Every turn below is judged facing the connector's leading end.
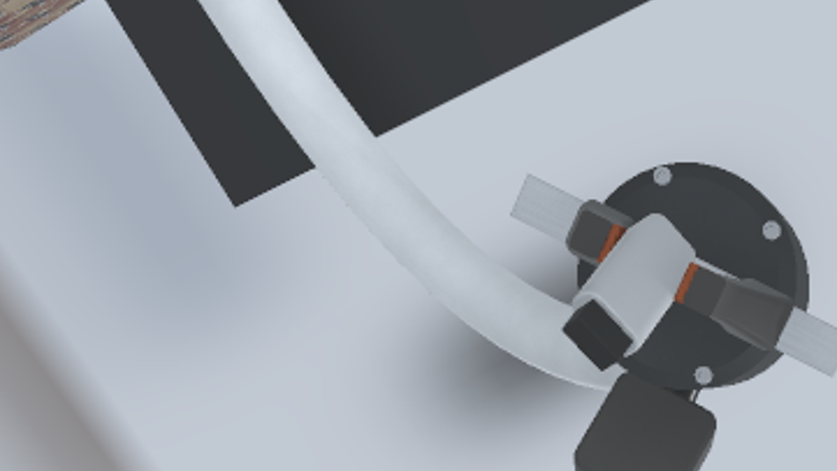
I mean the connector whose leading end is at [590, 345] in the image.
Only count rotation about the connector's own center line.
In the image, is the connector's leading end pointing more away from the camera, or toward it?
Toward
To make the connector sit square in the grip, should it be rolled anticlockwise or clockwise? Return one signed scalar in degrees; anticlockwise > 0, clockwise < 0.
30
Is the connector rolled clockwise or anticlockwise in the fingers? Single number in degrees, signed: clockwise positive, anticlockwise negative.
30
